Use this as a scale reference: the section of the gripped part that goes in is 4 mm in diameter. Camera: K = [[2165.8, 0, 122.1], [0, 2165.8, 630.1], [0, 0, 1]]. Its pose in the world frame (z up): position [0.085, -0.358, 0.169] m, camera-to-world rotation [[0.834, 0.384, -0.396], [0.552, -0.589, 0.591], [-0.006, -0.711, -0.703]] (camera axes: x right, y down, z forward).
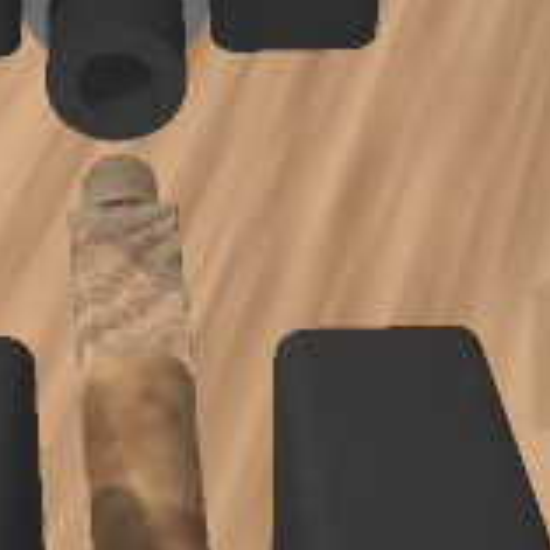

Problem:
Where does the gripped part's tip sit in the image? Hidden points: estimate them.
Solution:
(119, 182)
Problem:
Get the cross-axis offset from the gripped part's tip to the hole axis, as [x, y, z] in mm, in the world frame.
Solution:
[0.1, -0.3, 2.9]
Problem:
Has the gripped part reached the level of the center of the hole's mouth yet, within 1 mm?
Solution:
no
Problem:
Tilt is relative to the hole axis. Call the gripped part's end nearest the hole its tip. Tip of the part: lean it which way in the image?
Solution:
Right
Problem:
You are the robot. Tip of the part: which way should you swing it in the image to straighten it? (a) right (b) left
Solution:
a
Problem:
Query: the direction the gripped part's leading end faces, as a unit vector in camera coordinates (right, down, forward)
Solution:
[-0.05, -0.79, 0.61]
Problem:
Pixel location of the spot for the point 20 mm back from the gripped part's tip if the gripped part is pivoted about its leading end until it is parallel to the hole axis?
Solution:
(121, 457)
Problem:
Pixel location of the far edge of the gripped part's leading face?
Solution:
(119, 211)
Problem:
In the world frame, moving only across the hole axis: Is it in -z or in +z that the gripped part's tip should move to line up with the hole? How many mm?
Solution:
+z, 2.9 mm
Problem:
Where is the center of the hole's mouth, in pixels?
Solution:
(116, 84)
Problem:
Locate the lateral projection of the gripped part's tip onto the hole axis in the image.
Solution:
(116, 139)
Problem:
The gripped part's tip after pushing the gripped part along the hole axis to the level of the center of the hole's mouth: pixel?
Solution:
(118, 128)
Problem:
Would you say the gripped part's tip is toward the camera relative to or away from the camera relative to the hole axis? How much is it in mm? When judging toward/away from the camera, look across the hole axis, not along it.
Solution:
away, 2.9 mm
